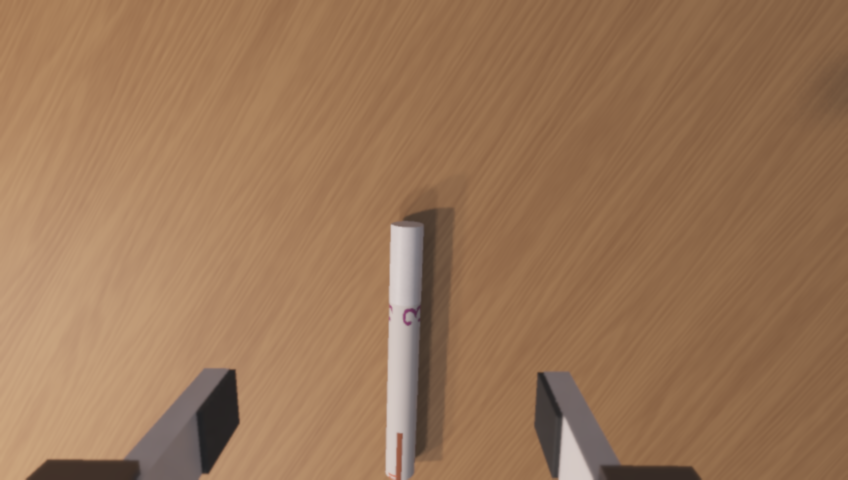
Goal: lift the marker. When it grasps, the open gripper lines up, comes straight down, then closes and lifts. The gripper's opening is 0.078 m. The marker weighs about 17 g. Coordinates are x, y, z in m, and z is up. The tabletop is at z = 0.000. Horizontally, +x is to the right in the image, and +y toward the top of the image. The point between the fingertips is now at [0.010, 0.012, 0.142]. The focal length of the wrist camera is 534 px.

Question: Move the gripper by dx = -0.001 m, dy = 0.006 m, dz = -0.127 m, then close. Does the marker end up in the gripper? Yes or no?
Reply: No

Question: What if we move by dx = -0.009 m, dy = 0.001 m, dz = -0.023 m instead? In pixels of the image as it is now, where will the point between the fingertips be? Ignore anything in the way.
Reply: [363, 355]

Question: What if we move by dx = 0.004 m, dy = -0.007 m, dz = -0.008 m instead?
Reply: [403, 406]
